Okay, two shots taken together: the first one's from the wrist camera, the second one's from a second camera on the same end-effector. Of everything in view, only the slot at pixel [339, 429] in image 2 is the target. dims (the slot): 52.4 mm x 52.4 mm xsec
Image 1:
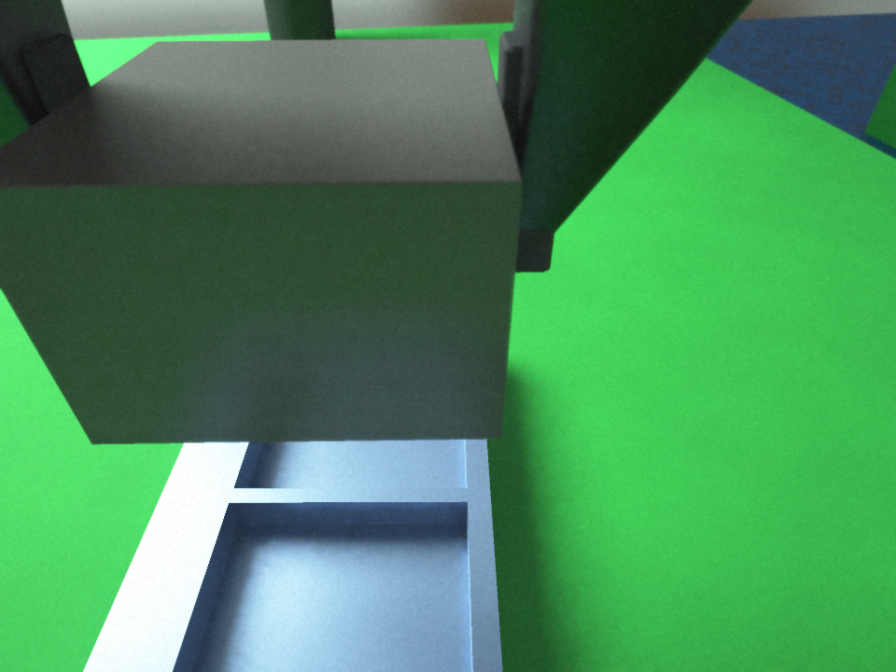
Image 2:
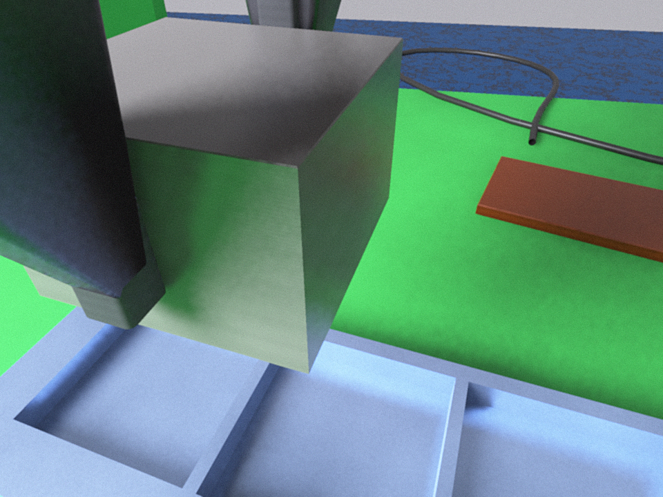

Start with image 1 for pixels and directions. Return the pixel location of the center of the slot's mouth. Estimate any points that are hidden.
(329, 624)
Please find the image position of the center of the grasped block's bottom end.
(327, 317)
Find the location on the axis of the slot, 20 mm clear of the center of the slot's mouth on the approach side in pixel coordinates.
(313, 568)
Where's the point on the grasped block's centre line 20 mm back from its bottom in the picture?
(307, 201)
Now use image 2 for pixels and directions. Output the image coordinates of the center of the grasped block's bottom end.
(237, 241)
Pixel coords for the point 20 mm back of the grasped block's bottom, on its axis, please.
(222, 151)
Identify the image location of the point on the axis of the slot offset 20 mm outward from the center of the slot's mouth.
(339, 384)
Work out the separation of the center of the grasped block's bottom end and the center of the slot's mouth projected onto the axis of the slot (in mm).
53.8
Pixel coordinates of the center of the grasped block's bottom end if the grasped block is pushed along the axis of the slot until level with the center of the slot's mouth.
(263, 394)
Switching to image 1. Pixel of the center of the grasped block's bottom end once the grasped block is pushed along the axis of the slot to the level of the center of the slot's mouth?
(359, 513)
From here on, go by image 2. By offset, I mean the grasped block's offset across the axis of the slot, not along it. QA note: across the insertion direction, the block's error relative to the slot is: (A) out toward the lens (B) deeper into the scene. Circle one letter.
B
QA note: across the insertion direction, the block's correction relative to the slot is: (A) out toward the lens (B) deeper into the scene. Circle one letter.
A
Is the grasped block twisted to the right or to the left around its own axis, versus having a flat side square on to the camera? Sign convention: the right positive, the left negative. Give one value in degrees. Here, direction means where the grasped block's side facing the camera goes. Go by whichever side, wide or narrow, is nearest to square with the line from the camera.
-34
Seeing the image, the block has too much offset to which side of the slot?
The left
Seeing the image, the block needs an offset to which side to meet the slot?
The right
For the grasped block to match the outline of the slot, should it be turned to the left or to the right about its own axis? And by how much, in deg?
1 deg left
